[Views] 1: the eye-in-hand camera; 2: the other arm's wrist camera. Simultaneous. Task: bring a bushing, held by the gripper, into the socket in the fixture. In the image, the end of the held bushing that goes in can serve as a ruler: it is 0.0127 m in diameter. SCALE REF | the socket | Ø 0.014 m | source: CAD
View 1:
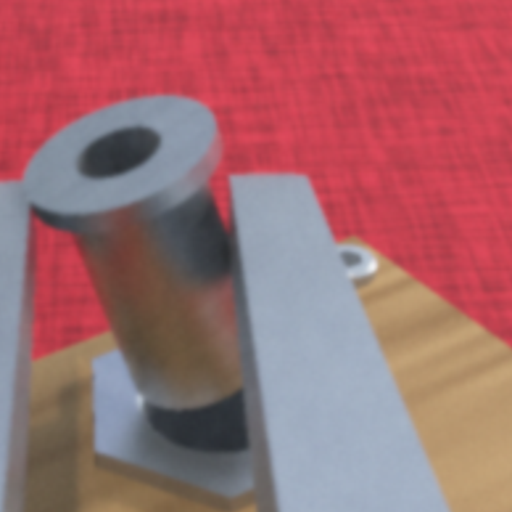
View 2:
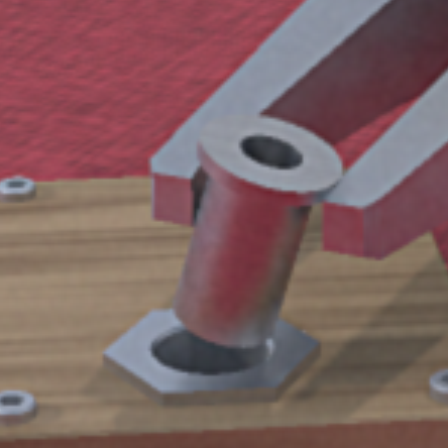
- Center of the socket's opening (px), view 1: (218, 398)
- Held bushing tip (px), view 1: (199, 361)
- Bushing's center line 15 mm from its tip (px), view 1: (148, 229)
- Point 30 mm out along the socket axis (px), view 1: (219, 112)
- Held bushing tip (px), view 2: (223, 316)
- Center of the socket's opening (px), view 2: (211, 347)
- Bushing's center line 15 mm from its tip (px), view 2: (254, 210)
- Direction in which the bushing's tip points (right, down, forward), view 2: [-0.22, 0.88, 0.41]
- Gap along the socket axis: 4.4 mm
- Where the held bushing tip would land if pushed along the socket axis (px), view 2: (224, 349)
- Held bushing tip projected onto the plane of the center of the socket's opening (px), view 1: (199, 399)
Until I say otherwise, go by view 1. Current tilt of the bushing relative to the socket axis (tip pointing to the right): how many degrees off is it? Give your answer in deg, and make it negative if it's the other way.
+17
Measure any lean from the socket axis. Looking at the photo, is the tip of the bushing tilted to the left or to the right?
To the right.
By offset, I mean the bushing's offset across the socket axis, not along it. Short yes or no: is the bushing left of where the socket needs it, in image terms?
Yes
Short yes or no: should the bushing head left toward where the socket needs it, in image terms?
No
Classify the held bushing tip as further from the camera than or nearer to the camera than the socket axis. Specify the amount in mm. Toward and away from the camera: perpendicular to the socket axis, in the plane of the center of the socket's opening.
0.2 mm nearer
